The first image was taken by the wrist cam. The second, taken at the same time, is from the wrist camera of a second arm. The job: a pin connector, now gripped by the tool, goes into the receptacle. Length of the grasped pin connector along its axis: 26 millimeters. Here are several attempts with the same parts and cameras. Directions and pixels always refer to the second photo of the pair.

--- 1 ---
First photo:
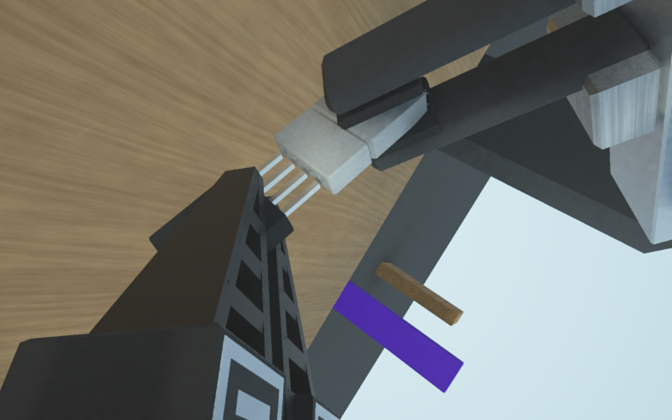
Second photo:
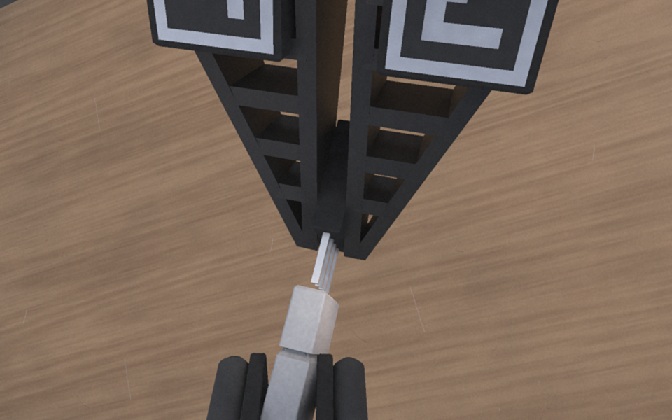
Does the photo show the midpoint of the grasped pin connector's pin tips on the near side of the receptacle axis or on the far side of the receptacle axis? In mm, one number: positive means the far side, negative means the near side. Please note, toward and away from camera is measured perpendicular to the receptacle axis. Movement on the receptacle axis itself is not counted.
0

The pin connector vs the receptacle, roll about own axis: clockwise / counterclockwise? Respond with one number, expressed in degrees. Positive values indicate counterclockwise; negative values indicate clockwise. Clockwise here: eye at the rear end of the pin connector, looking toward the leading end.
0

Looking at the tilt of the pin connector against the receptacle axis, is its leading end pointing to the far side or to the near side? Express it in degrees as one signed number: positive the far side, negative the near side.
0

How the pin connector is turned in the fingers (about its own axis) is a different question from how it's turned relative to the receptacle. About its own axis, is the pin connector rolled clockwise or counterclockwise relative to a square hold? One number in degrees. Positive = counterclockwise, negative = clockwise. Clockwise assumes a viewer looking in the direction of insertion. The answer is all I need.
0
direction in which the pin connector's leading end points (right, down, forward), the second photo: [-0.23, 0.94, -0.26]

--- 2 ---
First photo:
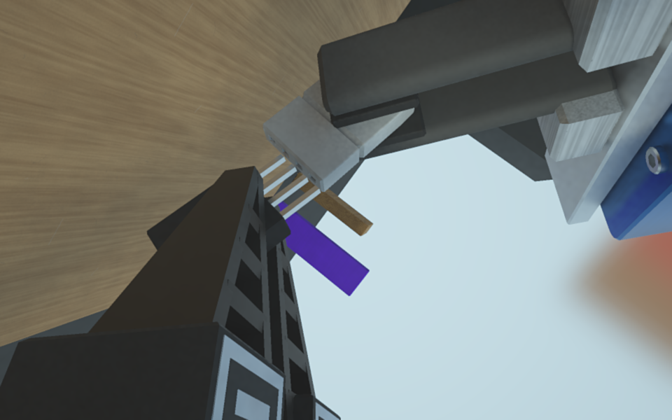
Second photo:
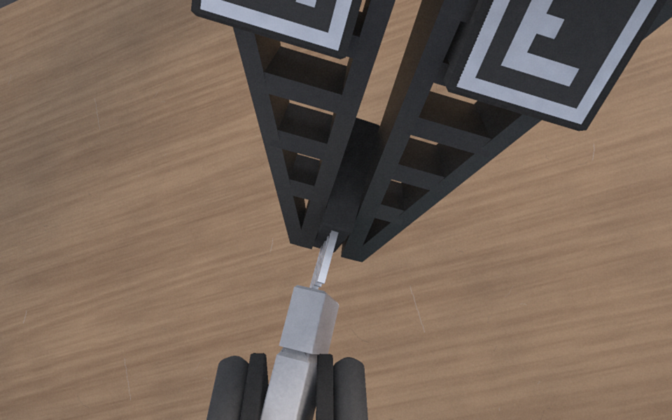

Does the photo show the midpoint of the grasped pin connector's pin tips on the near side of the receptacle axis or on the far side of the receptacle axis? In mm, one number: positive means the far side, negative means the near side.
-3

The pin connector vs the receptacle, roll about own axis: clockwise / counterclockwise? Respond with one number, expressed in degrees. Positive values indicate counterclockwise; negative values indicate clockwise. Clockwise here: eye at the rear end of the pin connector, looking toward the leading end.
17

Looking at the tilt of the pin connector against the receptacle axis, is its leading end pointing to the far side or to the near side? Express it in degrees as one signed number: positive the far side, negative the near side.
-3

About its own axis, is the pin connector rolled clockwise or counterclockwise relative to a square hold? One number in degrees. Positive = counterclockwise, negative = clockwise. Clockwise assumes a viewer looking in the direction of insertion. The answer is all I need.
0
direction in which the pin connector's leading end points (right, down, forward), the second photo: [-0.26, 0.91, -0.32]
